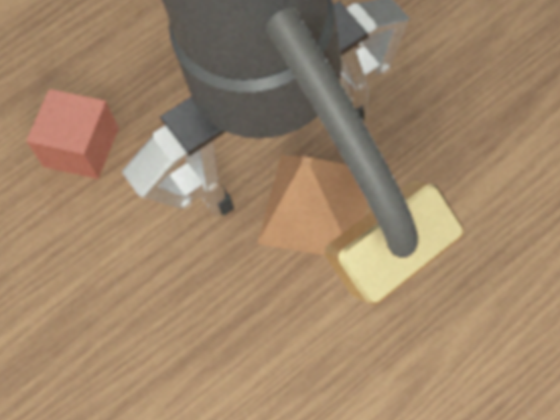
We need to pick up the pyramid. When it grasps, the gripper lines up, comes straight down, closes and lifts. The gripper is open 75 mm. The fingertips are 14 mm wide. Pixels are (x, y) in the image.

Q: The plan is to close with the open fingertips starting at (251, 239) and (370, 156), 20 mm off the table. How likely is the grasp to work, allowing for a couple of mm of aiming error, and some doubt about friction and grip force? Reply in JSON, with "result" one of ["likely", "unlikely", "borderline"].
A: {"result": "borderline"}
